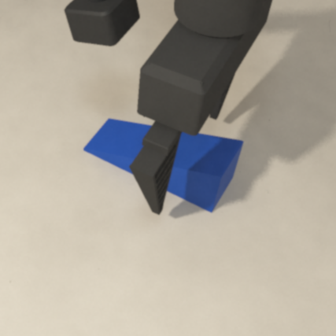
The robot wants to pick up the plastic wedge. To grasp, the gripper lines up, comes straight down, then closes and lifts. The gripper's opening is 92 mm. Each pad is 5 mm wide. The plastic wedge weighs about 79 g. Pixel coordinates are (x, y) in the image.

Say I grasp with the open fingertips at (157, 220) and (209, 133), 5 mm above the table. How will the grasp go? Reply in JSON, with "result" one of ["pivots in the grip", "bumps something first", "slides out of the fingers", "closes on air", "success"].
{"result": "success"}
